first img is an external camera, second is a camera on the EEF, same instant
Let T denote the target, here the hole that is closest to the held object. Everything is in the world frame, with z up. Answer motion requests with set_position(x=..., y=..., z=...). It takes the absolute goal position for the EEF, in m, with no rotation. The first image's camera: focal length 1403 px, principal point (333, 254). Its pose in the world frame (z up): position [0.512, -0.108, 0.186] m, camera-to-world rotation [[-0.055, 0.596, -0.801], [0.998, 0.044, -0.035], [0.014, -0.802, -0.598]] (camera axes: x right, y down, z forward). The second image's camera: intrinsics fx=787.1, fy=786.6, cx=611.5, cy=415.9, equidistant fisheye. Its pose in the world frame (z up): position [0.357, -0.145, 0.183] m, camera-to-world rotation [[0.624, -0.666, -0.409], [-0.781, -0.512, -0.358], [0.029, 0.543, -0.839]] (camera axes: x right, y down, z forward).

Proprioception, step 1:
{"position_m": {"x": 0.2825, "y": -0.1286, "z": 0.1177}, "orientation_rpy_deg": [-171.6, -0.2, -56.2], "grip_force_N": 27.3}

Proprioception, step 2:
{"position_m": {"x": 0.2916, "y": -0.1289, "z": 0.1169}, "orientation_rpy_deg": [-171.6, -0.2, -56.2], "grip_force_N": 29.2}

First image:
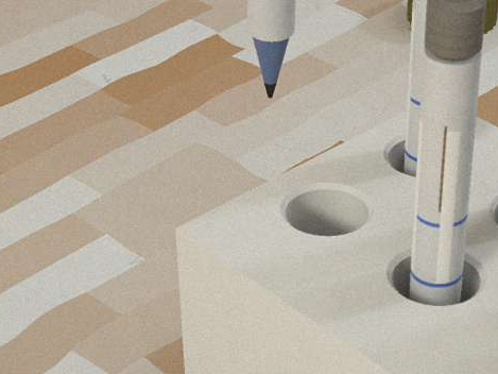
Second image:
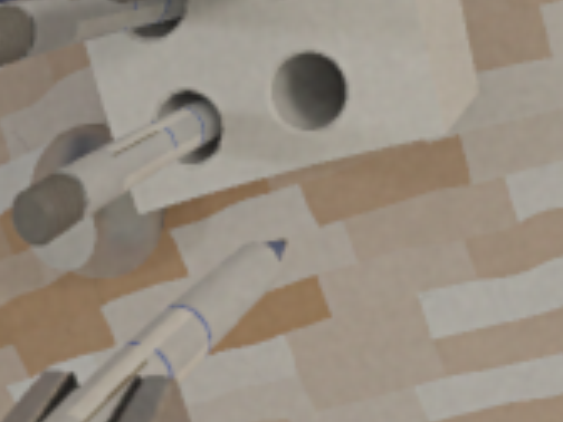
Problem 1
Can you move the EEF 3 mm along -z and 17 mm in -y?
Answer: set_position(x=0.2916, y=-0.1459, z=0.1139)
